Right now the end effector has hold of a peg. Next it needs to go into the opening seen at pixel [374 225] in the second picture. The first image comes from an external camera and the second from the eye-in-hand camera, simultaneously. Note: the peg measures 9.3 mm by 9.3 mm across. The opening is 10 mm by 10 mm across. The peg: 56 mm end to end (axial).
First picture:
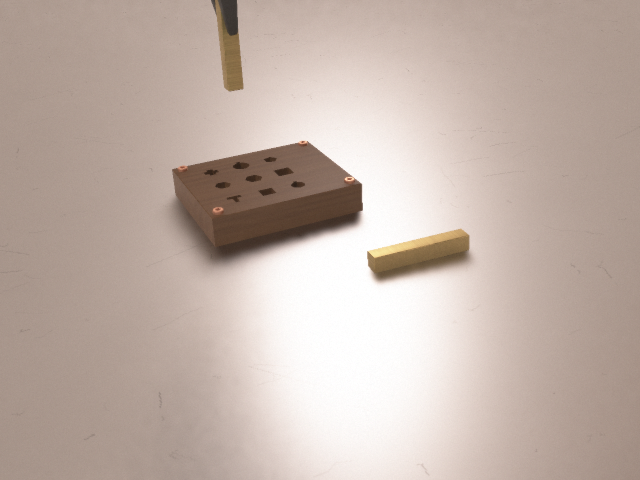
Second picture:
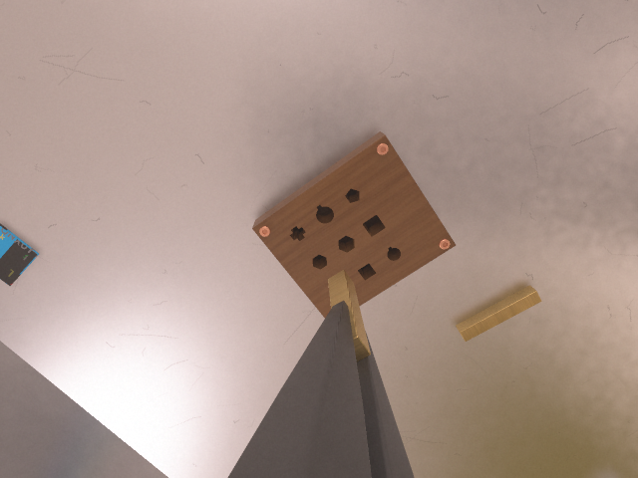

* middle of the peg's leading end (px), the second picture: (340, 281)
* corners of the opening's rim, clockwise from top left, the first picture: (273, 170), (288, 167), (294, 172), (279, 176)
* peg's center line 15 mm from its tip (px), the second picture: (343, 296)
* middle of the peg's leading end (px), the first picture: (233, 88)
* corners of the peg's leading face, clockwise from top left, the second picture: (327, 279), (343, 269), (354, 283), (337, 293)
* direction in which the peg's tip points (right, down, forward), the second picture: [-0.03, -0.35, 0.94]
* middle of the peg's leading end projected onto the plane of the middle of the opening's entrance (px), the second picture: (333, 241)
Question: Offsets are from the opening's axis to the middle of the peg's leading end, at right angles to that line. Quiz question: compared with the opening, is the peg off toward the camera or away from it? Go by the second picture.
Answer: Away from it
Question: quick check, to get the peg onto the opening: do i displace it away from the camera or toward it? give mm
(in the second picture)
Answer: toward the camera, 2 mm
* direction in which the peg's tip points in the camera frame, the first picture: [0.05, 0.88, 0.48]
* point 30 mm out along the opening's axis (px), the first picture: (280, 125)
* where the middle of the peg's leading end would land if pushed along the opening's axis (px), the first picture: (242, 176)
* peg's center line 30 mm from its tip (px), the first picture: (228, 36)
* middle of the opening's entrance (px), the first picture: (283, 171)
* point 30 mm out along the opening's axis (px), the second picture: (382, 243)
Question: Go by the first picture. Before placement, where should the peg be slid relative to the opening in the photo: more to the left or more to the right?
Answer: It should be slid more to the right.
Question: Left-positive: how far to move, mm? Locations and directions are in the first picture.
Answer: -25 mm
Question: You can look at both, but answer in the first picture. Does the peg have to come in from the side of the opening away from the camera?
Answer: No
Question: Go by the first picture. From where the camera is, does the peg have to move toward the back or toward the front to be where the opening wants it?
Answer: back
